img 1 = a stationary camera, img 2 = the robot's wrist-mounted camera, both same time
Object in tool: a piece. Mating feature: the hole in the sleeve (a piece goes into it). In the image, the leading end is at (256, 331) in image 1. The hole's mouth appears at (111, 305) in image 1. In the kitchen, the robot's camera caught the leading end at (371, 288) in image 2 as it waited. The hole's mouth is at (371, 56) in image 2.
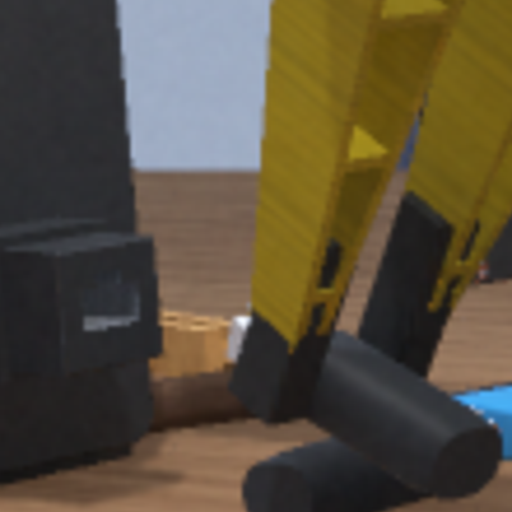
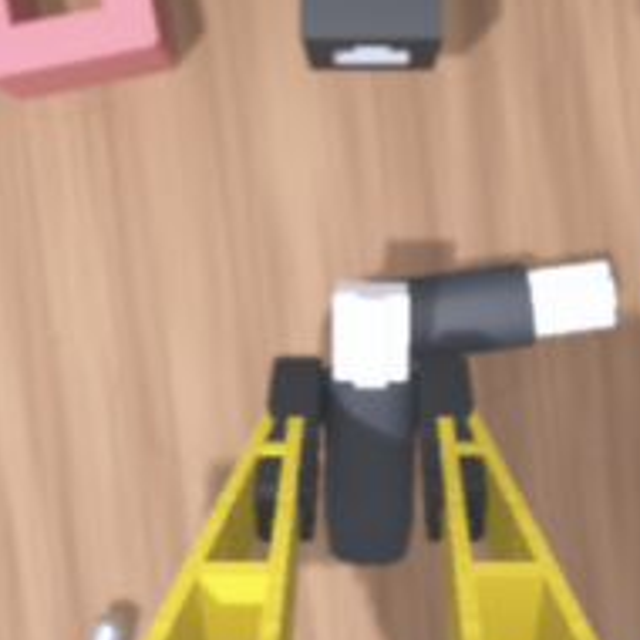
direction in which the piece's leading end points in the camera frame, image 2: [0.01, -0.93, -0.37]
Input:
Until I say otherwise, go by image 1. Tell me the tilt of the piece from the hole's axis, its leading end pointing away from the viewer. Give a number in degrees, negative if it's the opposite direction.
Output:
-3.9
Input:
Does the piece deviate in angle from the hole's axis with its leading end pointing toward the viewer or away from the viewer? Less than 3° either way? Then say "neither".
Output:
toward
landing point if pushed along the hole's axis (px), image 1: (112, 319)
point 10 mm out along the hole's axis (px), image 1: (148, 308)
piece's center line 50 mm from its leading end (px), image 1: (465, 462)
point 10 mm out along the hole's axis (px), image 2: (371, 119)
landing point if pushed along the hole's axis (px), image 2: (371, 60)
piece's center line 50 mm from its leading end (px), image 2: (368, 544)
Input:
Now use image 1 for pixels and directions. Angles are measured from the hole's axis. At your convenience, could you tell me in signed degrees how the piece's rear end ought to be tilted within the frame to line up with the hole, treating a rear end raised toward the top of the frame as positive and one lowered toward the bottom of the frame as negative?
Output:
+20.0°
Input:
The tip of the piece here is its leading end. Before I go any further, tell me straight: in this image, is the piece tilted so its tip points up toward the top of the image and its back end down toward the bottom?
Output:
Yes
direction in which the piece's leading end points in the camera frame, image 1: [-0.66, -0.39, 0.64]
